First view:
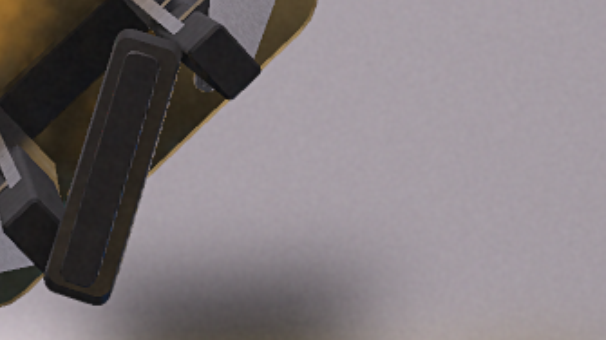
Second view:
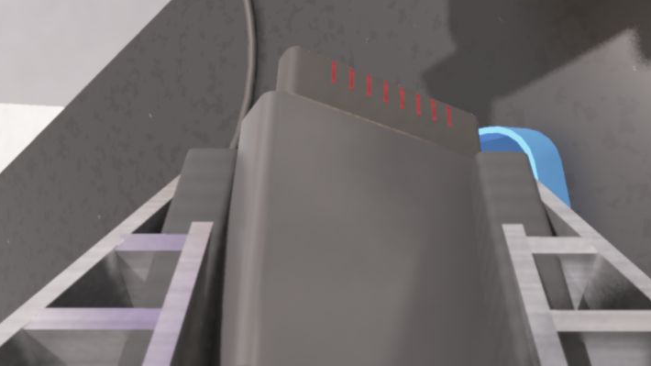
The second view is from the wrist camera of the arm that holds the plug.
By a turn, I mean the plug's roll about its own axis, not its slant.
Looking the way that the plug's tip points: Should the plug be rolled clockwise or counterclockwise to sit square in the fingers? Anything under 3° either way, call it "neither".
counterclockwise
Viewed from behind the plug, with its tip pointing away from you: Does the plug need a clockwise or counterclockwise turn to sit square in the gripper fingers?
counterclockwise
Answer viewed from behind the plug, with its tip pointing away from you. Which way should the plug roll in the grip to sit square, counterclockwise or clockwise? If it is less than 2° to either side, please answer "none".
counterclockwise
